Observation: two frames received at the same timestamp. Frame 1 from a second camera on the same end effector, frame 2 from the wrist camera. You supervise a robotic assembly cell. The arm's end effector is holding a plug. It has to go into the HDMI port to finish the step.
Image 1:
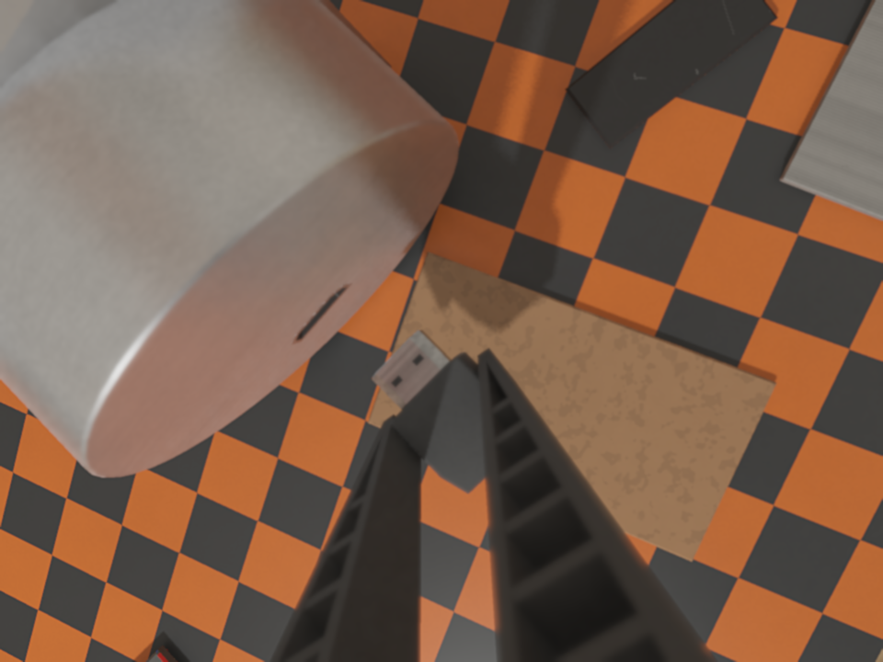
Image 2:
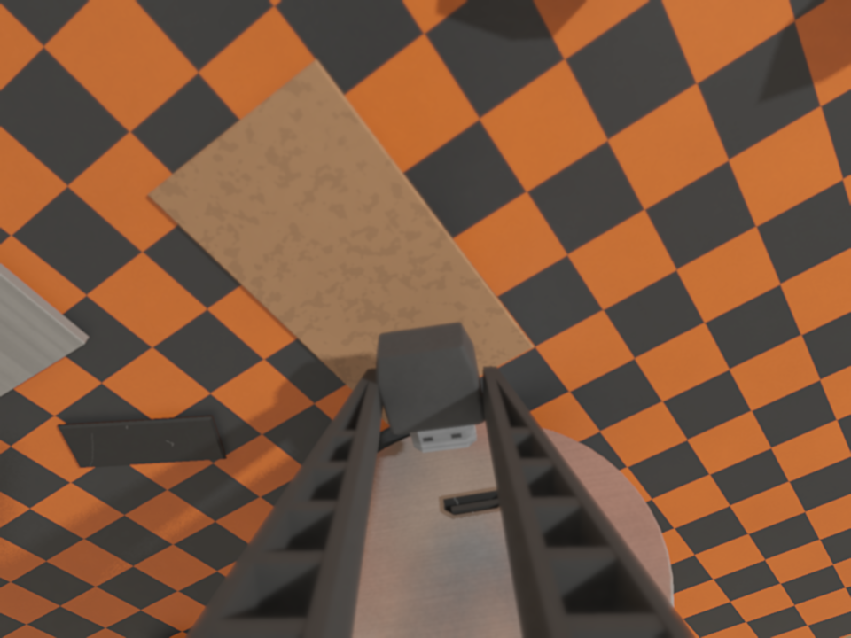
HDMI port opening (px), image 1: (319, 314)
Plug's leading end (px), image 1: (395, 354)
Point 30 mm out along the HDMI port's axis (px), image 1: (428, 422)
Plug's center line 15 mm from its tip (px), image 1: (447, 407)
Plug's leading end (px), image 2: (445, 442)
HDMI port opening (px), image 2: (474, 502)
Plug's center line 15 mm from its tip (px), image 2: (433, 394)
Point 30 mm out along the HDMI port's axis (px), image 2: (451, 410)
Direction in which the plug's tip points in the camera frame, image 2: [0.19, 0.79, 0.58]
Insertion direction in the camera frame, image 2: [0.20, 0.80, 0.57]
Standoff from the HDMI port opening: 16 mm
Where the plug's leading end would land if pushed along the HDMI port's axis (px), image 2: (457, 488)
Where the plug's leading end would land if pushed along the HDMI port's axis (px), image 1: (340, 299)
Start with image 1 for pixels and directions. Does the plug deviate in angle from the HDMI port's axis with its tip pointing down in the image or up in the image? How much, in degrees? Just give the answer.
1 degree up
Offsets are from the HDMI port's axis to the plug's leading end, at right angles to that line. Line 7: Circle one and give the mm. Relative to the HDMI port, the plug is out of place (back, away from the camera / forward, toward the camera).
Back, away from the camera, 3 mm
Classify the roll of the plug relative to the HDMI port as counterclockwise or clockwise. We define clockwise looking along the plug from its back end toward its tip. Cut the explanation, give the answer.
Clockwise
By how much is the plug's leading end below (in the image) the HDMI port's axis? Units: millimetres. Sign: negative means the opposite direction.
-5
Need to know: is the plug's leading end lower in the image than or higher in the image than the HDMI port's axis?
Higher
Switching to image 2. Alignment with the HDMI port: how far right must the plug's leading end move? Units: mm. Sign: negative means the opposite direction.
+3
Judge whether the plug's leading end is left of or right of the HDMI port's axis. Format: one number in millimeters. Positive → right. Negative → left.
-3
